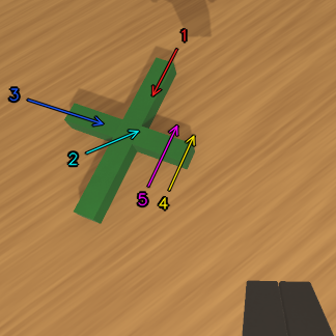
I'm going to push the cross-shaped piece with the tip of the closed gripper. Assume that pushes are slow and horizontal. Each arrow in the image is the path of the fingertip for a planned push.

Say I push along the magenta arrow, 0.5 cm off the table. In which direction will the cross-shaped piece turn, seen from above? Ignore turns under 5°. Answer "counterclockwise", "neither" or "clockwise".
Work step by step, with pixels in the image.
The push goes from [148, 186] to [176, 126].
In the image, it goes mostly up.
The center of mass is at [130, 135].
The push's line passes right of the center of mass.
Pushing up, right of the center of mass, turns it counterclockwise.
Answer: counterclockwise
